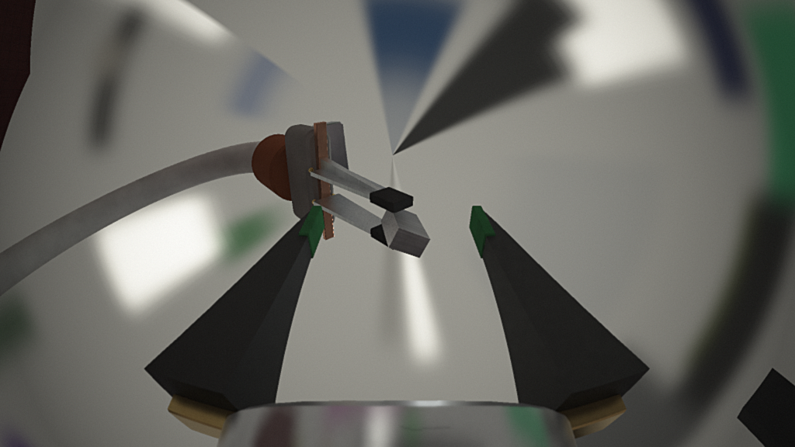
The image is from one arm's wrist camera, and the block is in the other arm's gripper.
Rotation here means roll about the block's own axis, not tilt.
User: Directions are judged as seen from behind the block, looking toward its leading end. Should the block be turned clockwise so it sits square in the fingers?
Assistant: yes

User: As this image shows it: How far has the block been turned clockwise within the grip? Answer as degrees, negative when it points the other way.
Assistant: 25

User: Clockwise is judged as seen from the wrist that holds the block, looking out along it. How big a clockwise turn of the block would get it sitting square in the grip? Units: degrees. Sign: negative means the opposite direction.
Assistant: 25

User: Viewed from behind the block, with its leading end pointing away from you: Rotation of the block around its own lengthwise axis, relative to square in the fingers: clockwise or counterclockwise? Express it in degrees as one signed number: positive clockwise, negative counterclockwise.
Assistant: -25
